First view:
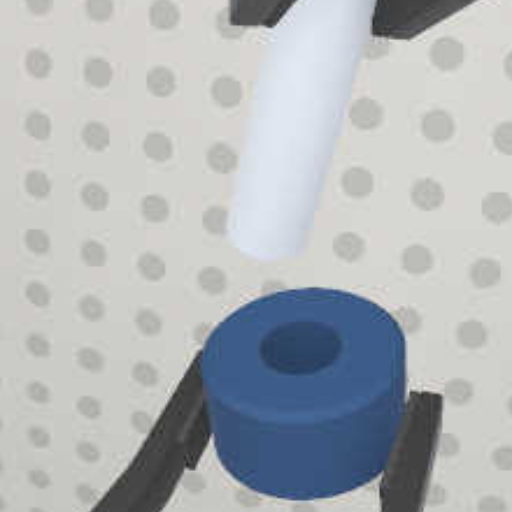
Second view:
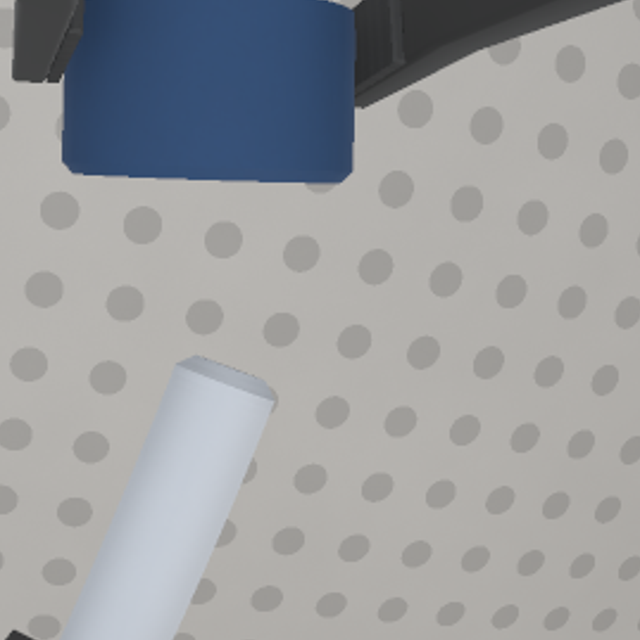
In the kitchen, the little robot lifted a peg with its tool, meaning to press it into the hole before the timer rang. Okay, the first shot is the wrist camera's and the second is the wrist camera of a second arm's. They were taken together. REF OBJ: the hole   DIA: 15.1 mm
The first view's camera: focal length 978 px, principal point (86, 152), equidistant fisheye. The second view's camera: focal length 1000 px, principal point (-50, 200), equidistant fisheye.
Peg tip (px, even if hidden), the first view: (264, 239)
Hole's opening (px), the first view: (300, 347)
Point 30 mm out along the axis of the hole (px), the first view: (285, 206)
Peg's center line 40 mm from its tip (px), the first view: (314, 41)
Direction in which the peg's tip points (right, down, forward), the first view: [-0.06, 0.75, 0.65]
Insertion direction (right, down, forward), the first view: [0.20, 0.87, 0.45]
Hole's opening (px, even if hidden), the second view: (208, 177)
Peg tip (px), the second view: (230, 367)
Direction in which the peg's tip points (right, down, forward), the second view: [0.36, -0.93, 0.04]
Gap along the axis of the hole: 24 mm
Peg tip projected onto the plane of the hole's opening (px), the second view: (240, 179)
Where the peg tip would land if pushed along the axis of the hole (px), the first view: (278, 350)
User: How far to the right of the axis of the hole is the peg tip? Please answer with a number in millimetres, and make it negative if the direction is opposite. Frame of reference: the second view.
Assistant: 4
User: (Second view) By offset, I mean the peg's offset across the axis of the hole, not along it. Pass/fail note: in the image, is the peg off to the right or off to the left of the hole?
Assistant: Off to the right
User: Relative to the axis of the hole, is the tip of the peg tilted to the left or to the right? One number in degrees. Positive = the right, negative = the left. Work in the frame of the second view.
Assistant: 17
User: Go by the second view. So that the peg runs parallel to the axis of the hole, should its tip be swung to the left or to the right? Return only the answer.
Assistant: Left
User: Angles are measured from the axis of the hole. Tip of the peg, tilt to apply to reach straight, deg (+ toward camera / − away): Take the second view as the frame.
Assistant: 11°
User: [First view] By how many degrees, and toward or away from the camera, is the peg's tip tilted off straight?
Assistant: 13 degrees, away from the camera.
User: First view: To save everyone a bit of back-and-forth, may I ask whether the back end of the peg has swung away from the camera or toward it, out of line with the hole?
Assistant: Toward
